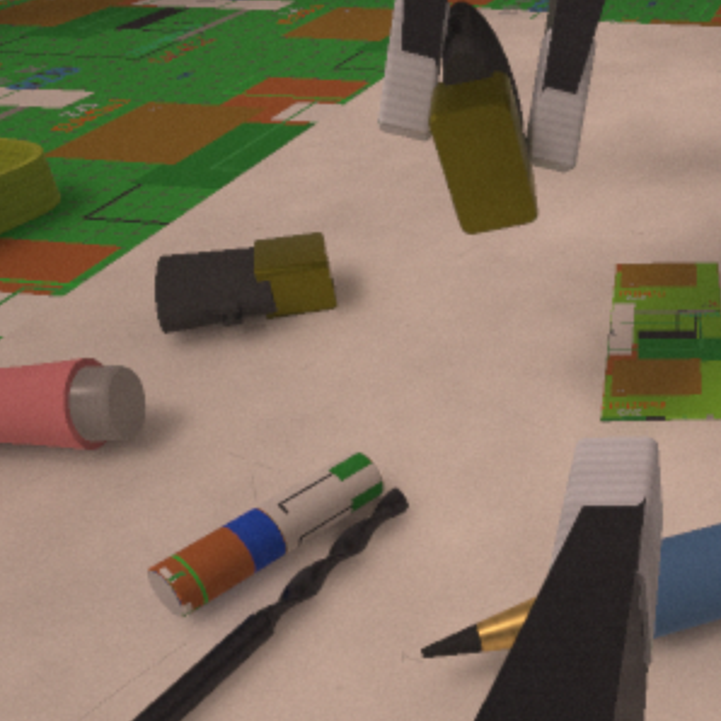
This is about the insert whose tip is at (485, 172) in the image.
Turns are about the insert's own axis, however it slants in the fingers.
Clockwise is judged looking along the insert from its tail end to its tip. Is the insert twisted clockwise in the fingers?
yes
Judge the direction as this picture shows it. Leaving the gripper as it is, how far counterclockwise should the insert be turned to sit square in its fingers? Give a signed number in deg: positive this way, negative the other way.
-25
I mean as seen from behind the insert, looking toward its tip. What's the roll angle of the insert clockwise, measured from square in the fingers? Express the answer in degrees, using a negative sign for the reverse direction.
25
